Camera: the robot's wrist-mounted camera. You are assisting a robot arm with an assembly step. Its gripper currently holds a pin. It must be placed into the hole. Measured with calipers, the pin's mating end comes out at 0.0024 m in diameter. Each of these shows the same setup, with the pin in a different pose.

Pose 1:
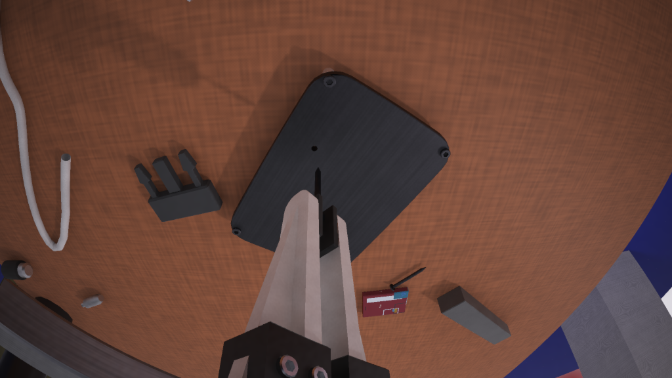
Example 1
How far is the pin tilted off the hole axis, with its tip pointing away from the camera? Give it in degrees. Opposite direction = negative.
0
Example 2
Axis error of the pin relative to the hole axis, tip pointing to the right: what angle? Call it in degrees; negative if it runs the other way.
1
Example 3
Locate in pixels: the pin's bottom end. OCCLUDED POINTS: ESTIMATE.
[318, 167]
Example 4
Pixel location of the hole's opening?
[314, 148]
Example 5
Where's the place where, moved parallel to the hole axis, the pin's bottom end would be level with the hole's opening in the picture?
[317, 152]
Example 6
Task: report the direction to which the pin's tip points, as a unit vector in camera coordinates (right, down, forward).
[-0.03, -0.60, 0.80]
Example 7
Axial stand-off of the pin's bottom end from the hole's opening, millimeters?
12 mm

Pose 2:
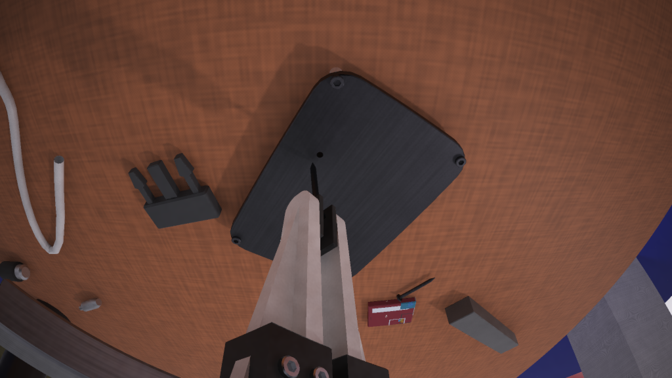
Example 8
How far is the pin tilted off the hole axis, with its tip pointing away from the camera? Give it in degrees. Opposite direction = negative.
-5
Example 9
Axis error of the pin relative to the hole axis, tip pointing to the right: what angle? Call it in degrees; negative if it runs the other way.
-5
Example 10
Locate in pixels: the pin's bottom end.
[312, 162]
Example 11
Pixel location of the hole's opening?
[319, 154]
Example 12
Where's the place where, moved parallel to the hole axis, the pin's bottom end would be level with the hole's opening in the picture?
[312, 161]
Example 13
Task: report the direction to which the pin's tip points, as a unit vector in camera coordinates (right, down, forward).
[-0.11, -0.67, 0.73]
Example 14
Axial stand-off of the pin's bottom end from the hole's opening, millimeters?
1 mm

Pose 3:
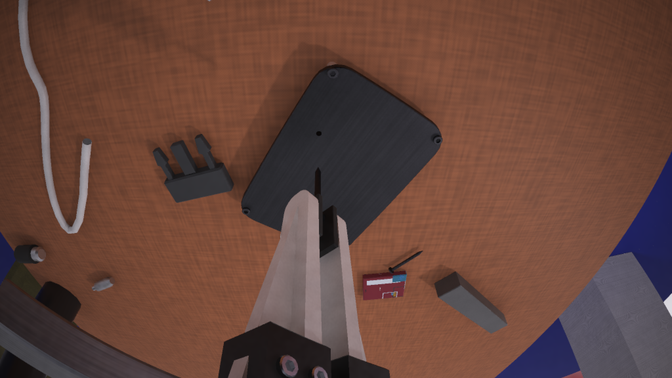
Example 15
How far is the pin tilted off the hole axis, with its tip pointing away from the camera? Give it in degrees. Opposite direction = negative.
0
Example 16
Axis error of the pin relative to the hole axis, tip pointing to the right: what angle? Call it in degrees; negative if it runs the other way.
0
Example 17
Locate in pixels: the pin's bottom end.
[318, 167]
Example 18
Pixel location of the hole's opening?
[318, 133]
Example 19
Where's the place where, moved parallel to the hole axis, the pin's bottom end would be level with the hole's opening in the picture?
[318, 133]
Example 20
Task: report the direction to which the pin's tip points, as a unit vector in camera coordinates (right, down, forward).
[-0.03, -0.60, 0.80]
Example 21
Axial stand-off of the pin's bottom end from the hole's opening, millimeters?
29 mm

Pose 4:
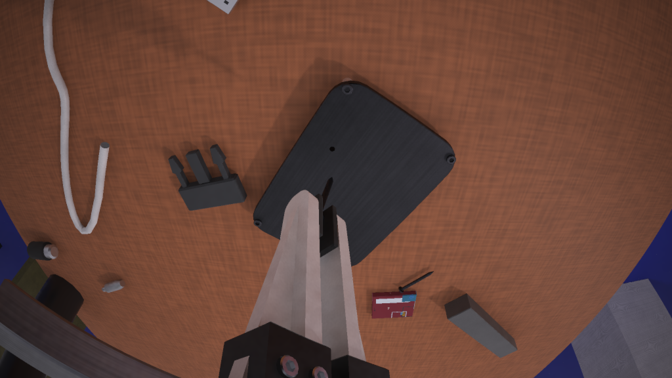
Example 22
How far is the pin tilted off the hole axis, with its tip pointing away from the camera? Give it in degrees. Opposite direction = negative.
5
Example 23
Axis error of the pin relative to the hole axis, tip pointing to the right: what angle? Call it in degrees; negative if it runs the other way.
8
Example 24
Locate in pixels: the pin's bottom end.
[331, 177]
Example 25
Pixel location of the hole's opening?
[332, 149]
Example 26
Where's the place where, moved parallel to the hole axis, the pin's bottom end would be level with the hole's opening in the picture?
[334, 147]
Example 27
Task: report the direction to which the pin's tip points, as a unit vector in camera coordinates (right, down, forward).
[0.17, -0.47, 0.87]
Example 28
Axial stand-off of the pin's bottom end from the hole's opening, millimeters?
27 mm

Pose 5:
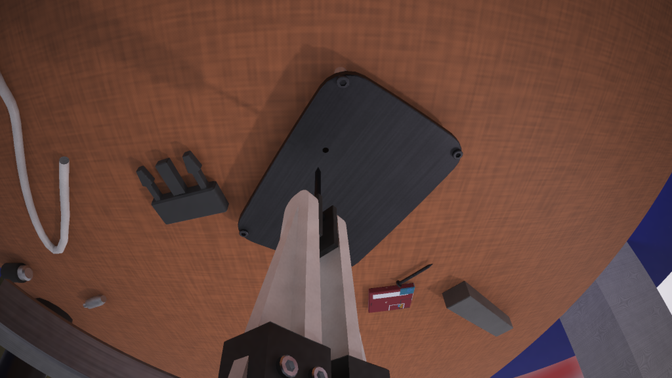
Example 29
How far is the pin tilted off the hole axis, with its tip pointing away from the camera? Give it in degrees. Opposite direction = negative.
2
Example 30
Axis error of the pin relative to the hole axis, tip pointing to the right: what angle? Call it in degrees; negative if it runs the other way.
2
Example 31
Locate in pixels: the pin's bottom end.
[318, 167]
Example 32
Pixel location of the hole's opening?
[325, 150]
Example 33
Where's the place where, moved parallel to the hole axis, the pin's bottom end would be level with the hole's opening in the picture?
[317, 156]
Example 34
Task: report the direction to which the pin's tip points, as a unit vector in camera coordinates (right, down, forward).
[-0.03, -0.60, 0.80]
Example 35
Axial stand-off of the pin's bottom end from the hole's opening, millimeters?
8 mm
